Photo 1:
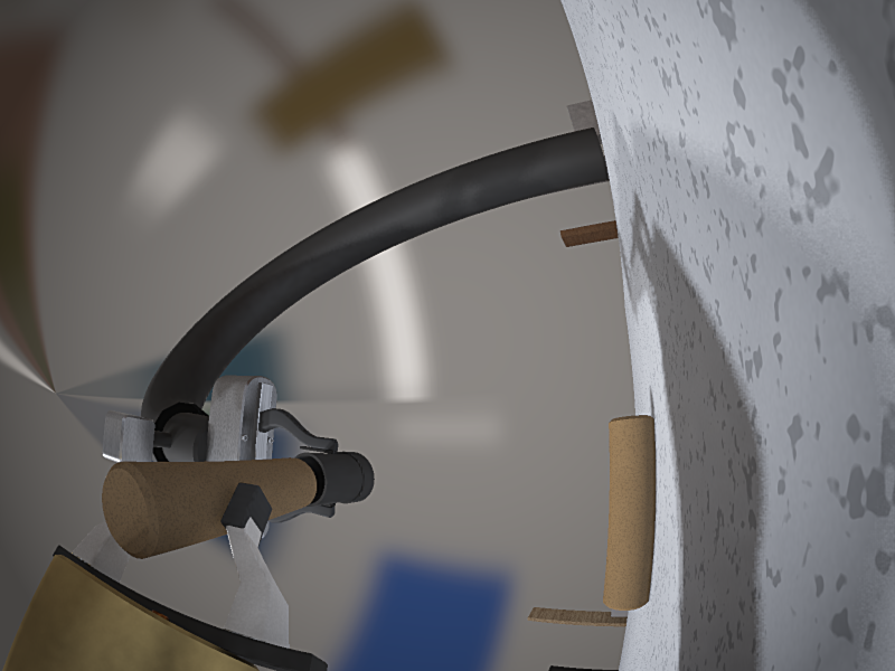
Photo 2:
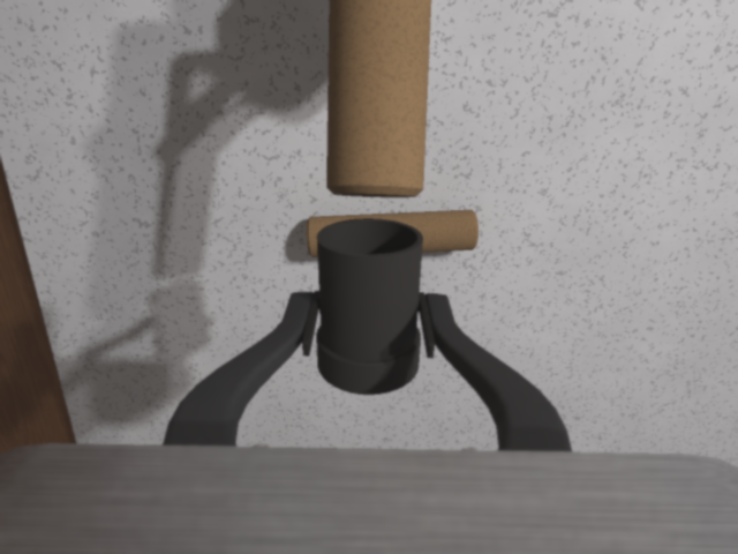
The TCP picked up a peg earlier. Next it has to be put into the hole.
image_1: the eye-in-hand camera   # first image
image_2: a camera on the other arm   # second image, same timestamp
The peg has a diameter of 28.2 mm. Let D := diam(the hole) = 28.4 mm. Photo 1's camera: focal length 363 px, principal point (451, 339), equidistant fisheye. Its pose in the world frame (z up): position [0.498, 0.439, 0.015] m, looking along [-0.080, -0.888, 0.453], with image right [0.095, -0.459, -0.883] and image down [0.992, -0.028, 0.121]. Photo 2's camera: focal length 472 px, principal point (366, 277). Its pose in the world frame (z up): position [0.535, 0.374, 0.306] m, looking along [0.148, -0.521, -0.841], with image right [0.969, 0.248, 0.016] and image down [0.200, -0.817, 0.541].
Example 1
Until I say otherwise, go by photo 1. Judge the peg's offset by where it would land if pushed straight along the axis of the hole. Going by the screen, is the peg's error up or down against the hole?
The error is down on the screen.
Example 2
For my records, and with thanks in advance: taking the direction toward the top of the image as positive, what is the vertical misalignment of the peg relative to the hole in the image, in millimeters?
-1.6 mm
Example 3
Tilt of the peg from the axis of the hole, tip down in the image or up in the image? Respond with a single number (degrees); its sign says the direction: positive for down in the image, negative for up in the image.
-4
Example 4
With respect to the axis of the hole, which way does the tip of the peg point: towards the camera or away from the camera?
away
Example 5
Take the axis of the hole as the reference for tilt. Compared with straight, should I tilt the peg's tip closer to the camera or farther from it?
Closer to the camera.
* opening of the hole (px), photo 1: (306, 479)
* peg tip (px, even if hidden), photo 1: (294, 482)
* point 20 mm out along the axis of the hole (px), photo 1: (281, 480)
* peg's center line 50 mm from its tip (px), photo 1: (243, 493)
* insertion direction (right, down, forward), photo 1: [0.36, 0.27, 0.89]
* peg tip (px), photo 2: (374, 195)
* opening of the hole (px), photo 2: (369, 235)
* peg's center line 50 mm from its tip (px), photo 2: (379, 12)
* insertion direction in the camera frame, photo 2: [-0.01, 0.90, 0.44]
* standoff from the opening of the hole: 11.5 mm
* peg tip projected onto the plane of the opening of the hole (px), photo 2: (373, 233)
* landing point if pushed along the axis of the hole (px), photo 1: (309, 482)
